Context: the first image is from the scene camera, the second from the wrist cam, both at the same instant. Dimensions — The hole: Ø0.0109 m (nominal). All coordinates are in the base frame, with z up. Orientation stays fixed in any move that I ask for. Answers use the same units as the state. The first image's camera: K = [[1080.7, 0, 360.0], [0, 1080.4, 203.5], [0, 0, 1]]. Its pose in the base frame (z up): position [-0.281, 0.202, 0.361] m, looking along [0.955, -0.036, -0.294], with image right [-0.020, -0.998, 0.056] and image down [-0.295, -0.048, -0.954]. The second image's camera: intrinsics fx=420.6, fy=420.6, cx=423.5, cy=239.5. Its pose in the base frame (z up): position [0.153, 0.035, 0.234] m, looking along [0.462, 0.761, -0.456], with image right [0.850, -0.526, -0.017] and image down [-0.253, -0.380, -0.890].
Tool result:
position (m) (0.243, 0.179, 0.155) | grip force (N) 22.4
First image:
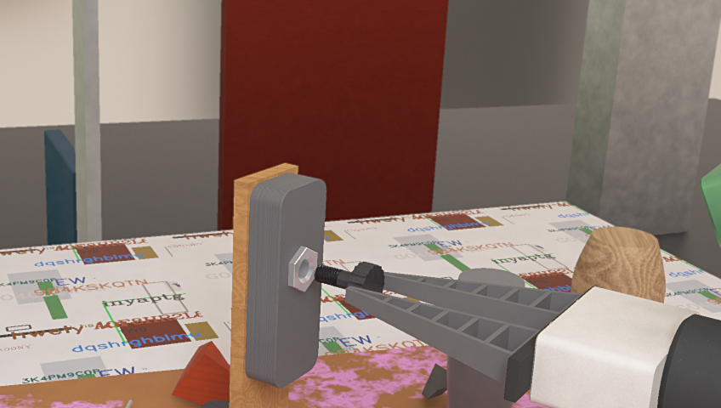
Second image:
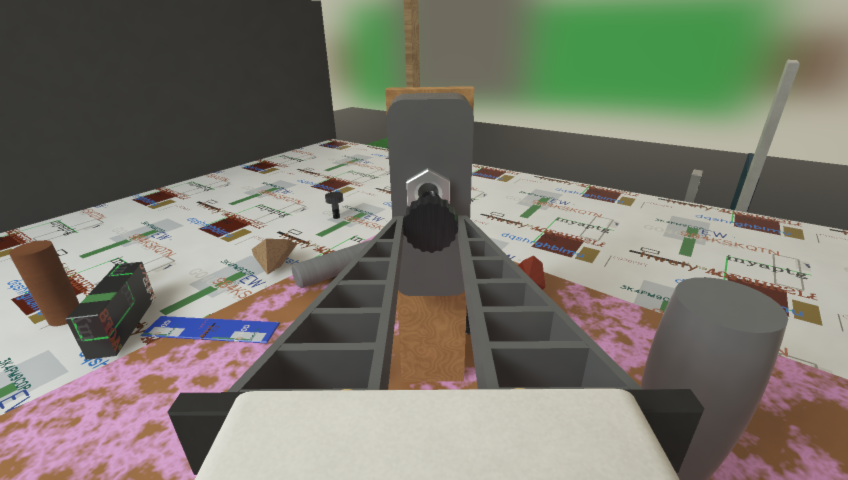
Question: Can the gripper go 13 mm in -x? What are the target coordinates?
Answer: (0.230, 0.179, 0.155)

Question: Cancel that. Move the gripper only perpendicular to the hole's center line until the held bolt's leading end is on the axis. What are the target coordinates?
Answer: (0.242, 0.180, 0.155)
